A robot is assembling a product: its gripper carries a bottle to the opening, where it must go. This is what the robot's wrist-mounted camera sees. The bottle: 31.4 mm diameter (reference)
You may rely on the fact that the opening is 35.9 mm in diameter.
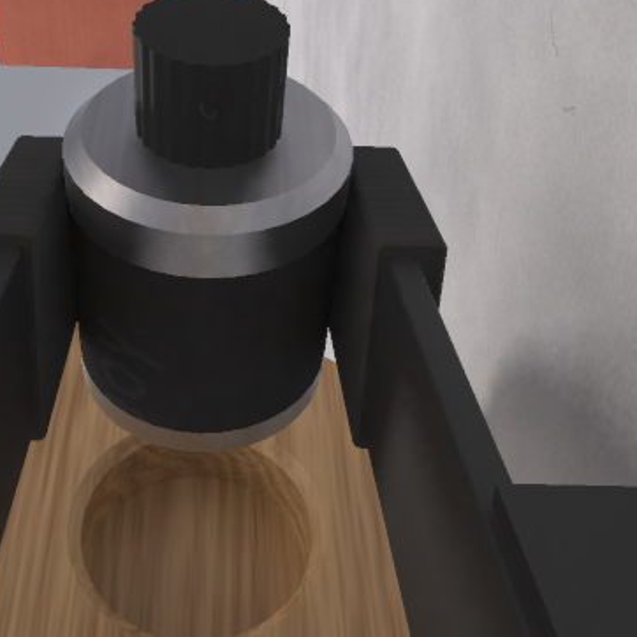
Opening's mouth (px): (197, 521)
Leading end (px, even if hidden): (202, 363)
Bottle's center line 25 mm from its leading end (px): (206, 220)
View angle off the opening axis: 32°
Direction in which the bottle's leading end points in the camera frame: [-0.04, 0.76, 0.64]
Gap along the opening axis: 34.5 mm
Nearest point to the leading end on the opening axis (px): (201, 374)
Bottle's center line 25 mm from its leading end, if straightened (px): (206, 219)
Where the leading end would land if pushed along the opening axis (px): (198, 511)

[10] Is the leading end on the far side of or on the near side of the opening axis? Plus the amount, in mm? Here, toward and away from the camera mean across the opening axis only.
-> 1.8 mm to the far side

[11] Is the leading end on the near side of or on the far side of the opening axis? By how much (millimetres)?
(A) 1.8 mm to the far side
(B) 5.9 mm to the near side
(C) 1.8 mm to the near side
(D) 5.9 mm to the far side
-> A

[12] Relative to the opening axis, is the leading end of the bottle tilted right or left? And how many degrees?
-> 0°

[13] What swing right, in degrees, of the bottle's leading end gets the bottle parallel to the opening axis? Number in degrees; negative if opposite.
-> 0
